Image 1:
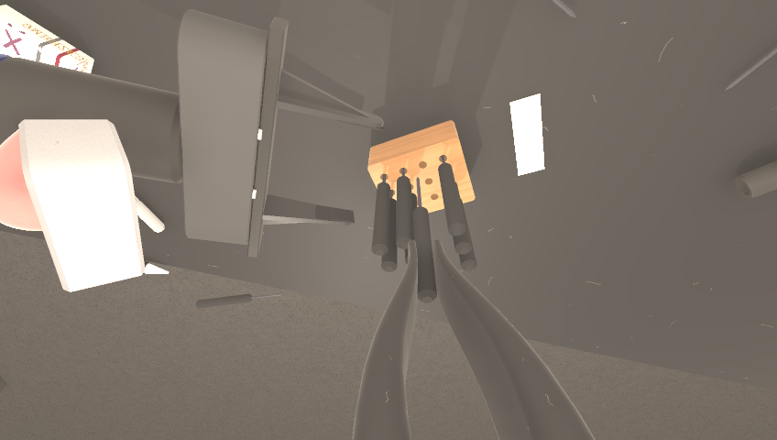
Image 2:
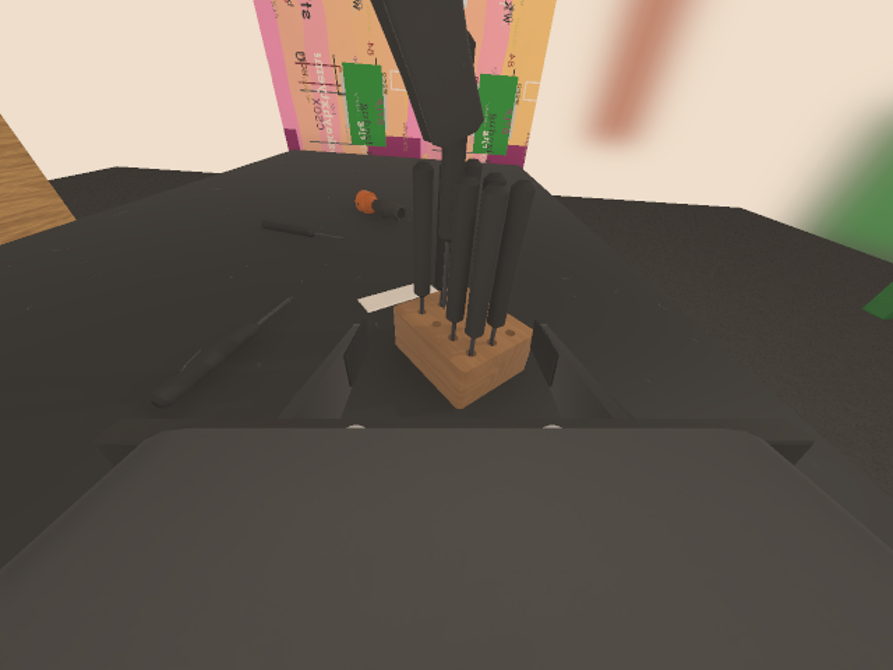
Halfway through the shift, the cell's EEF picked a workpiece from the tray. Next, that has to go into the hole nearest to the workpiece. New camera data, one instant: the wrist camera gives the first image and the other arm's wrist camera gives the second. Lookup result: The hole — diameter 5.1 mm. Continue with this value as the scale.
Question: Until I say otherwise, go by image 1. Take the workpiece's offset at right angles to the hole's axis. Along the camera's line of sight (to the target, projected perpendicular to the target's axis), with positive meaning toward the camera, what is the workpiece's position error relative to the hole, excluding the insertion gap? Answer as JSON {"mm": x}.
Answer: {"mm": -2}

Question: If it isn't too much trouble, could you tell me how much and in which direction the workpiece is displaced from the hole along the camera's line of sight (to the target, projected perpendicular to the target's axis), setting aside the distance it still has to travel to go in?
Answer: 2 mm away from the camera

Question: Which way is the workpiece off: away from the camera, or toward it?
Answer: away

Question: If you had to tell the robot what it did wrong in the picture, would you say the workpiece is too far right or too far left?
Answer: I'd say it's too far left.

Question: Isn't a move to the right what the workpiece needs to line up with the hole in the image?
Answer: Yes
